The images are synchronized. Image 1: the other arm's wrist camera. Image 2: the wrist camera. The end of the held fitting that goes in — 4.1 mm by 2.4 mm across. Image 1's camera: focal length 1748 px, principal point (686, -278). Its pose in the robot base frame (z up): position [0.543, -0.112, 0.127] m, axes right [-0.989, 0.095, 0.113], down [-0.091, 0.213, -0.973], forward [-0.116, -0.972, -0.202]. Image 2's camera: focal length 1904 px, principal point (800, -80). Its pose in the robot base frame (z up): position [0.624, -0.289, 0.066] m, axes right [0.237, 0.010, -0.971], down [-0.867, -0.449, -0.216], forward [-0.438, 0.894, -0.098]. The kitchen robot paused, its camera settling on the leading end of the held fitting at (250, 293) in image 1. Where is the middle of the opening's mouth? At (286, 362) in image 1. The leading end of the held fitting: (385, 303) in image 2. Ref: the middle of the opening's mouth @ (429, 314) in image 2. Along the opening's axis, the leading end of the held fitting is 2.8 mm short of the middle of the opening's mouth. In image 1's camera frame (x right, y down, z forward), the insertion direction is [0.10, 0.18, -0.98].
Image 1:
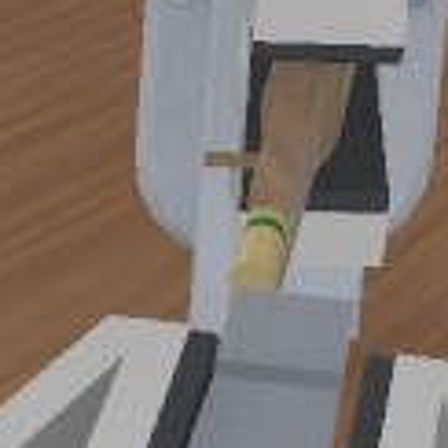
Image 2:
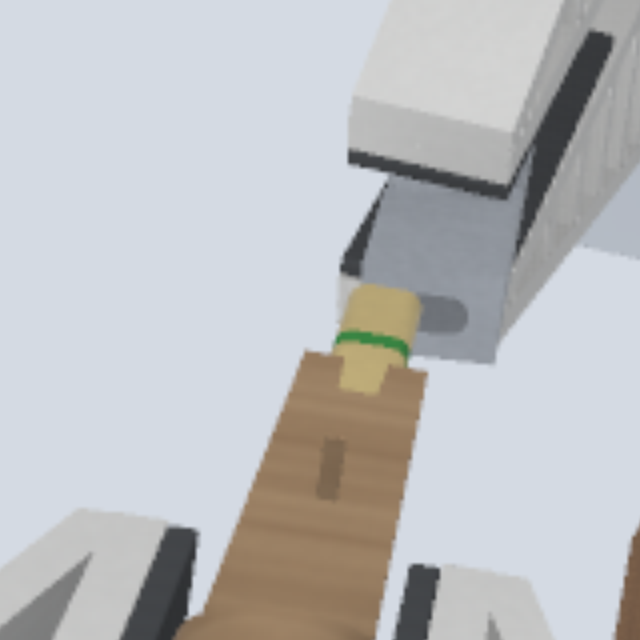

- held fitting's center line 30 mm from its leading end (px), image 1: (310, 82)
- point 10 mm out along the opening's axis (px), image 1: (307, 273)
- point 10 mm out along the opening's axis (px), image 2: (401, 433)
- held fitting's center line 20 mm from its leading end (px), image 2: (306, 574)
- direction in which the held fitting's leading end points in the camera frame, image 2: [-0.01, -0.45, 0.89]
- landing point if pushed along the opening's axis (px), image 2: (394, 272)
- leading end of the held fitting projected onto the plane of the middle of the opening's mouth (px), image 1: (242, 318)

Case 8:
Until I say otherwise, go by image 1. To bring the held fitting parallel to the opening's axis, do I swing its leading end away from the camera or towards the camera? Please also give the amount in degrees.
towards, 1°

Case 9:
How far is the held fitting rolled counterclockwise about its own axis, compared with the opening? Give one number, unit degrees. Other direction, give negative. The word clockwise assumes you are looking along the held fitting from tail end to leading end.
-3

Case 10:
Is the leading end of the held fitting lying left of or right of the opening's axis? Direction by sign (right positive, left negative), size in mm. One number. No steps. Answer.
-2.9

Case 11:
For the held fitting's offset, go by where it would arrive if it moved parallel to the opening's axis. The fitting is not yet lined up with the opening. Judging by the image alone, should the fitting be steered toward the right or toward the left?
Toward the right

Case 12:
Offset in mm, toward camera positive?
2.0 mm

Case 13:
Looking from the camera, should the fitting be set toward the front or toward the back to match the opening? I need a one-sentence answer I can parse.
It should be set toward the back.
